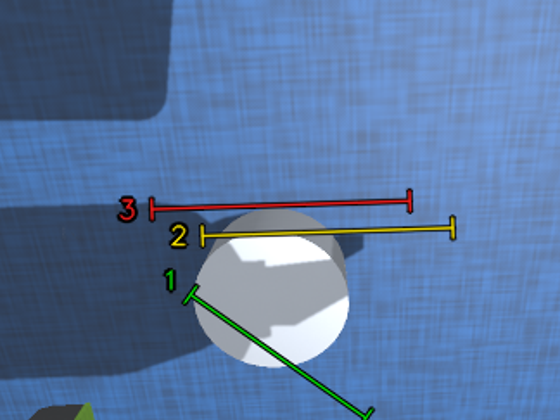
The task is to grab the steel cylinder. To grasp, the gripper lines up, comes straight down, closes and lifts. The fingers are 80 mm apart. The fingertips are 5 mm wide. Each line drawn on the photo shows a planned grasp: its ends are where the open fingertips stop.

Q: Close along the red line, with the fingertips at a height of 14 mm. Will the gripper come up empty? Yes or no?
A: Yes
